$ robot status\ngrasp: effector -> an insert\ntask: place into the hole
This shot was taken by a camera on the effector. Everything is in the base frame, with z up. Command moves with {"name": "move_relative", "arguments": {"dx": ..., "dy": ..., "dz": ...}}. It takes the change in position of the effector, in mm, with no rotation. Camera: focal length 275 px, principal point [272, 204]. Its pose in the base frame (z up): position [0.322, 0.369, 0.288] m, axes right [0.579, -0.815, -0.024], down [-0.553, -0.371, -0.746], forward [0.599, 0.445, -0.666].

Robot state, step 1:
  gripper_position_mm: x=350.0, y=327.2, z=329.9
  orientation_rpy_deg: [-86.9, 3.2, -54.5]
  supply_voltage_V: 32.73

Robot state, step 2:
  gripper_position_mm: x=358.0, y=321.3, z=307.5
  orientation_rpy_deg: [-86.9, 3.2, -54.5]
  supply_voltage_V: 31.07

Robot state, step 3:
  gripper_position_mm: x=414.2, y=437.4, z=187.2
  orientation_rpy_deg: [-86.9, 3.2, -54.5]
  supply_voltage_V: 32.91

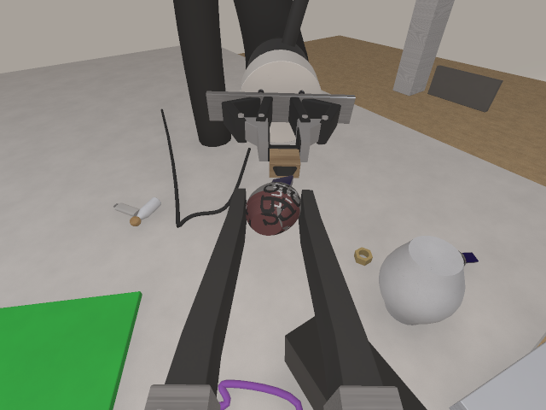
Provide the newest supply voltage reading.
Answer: 32.91 V

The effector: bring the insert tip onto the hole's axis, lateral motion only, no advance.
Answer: {"name": "move_relative", "arguments": {"dx": 0.2, "dy": -0.5, "dz": 2.1}}

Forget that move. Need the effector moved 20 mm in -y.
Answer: {"name": "move_relative", "arguments": {"dx": 0.0, "dy": -20.0, "dz": 0.0}}

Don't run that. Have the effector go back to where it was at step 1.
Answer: {"name": "move_relative", "arguments": {"dx": -64.2, "dy": -110.2, "dz": 142.7}}
